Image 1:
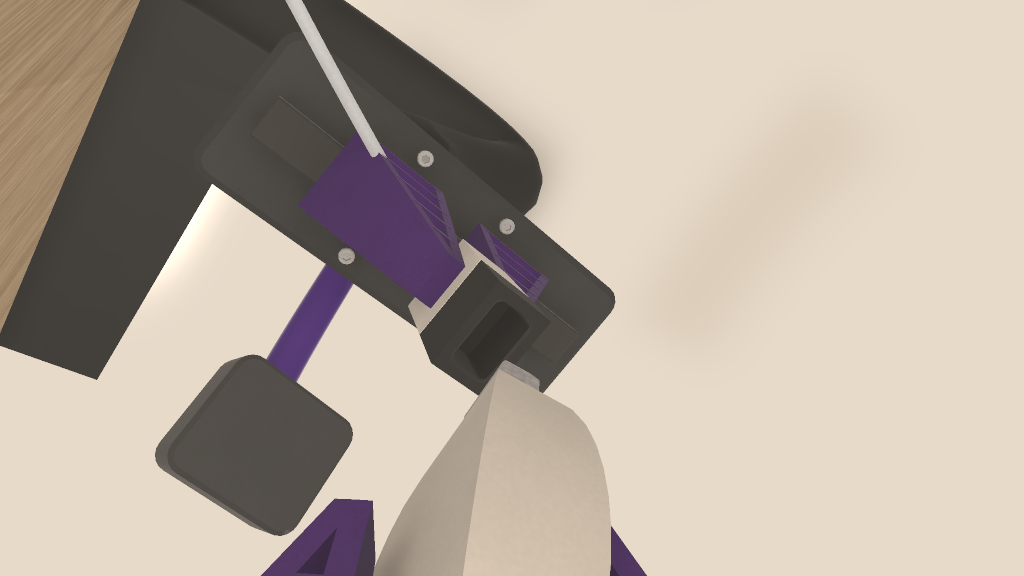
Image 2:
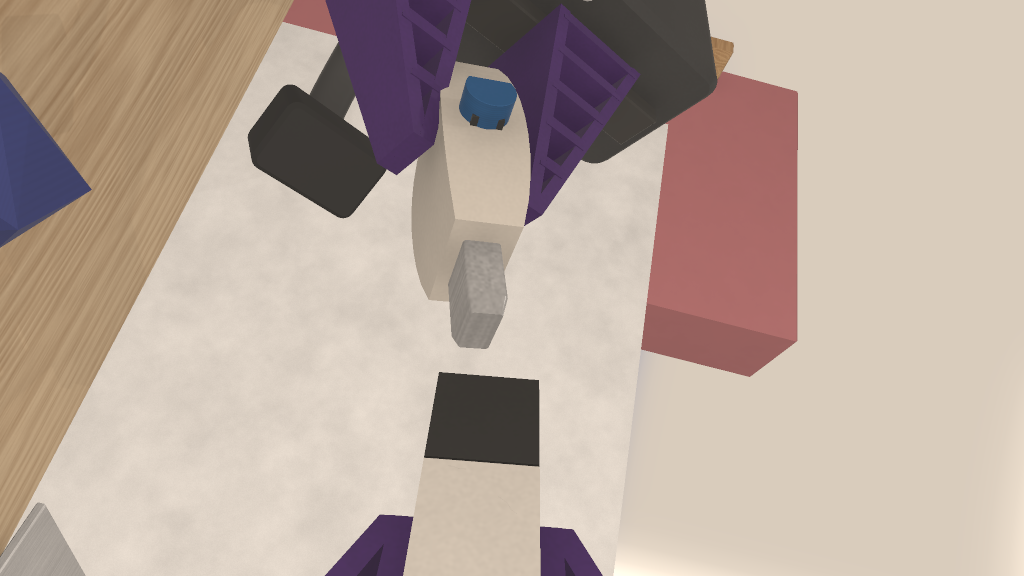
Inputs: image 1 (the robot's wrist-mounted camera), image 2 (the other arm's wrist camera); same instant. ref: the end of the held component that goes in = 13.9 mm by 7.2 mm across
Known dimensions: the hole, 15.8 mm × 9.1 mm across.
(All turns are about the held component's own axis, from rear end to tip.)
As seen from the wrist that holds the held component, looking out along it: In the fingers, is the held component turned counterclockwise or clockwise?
Clockwise
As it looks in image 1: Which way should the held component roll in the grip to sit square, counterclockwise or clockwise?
Counterclockwise
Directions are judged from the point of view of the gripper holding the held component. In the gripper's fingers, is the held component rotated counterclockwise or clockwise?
Clockwise
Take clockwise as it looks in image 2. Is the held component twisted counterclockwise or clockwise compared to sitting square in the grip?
Counterclockwise
